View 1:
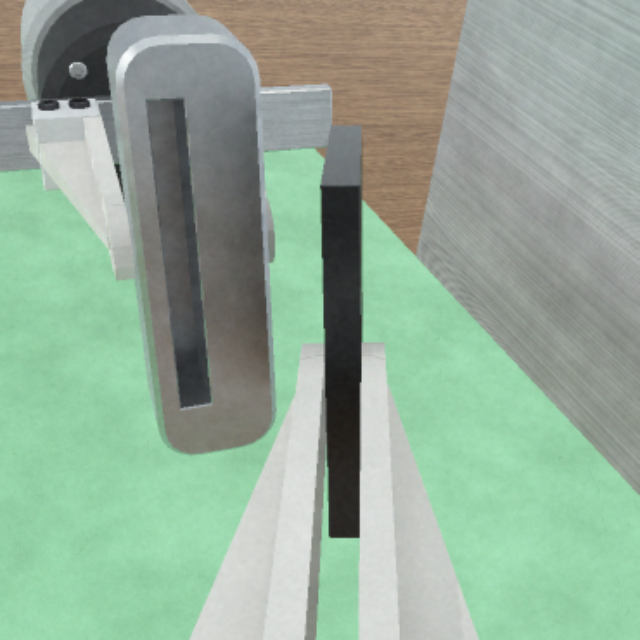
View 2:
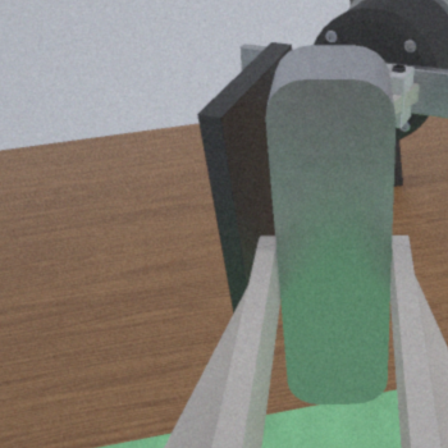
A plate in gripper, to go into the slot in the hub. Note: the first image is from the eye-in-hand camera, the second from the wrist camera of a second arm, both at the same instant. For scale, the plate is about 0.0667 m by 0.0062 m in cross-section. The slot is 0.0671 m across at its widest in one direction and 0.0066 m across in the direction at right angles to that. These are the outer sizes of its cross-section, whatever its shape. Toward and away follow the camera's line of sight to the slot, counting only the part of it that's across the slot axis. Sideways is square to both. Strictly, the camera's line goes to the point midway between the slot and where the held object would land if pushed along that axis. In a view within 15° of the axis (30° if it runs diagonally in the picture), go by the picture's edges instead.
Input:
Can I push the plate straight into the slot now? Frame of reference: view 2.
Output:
Not yet. Tilt the plate's back end 17° to the left and 8° further from the camera, pivoting on its leading end. Move the plate 32 mm to the right and 12 mm nearer to the camera. Then push it straight in.
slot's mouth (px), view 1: [182, 266]
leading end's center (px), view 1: [348, 282]
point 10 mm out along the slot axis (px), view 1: [189, 287]
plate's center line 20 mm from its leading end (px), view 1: [346, 318]
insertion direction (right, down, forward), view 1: [-0.35, -0.47, 0.81]
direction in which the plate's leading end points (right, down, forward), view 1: [-0.05, -0.42, 0.91]
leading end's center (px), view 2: [227, 228]
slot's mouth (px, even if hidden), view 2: [354, 214]
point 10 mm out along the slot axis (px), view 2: [354, 194]
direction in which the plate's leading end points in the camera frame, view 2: [-0.26, 0.60, -0.75]
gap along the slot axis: 3 mm
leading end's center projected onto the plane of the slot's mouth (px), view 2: [225, 235]
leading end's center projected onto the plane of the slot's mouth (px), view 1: [343, 275]
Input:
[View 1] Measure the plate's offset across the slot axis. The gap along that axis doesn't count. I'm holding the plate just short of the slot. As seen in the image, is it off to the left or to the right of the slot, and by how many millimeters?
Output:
To the right, 29 mm
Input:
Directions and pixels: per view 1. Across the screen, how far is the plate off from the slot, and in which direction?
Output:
29 mm to the right
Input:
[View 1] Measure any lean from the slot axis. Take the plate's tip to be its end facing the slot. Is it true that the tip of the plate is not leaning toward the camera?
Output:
Yes
